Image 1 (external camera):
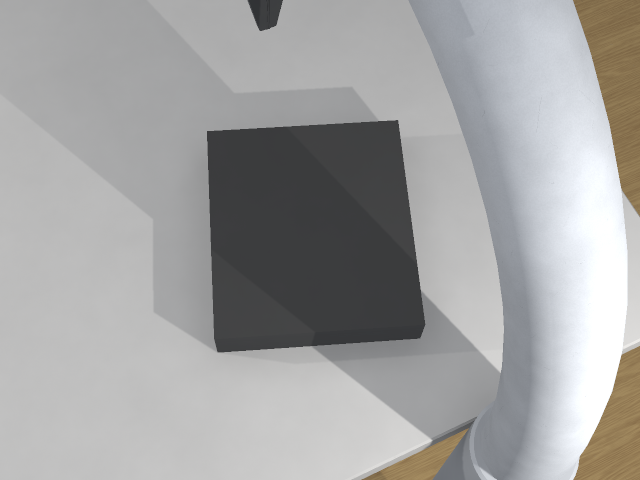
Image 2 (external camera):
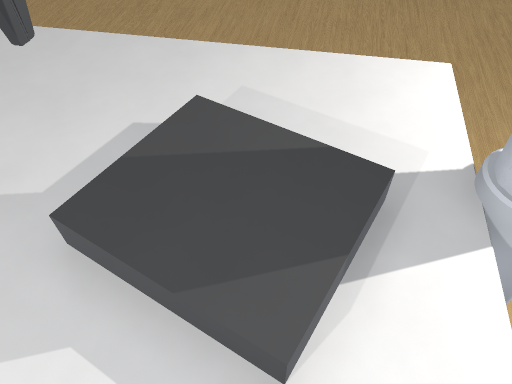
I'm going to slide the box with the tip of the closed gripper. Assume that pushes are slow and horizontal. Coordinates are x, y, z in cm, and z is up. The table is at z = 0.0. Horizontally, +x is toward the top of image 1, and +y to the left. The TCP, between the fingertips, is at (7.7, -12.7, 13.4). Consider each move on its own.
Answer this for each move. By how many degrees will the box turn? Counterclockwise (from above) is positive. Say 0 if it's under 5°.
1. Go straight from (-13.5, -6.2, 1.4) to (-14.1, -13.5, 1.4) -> 20
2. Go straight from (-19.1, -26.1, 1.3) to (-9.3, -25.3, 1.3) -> 19
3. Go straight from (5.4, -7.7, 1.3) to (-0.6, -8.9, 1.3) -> 12
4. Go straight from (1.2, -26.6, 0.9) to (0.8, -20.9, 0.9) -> 15
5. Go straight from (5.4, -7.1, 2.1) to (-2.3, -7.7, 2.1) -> 17
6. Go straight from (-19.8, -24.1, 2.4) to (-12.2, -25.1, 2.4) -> 12
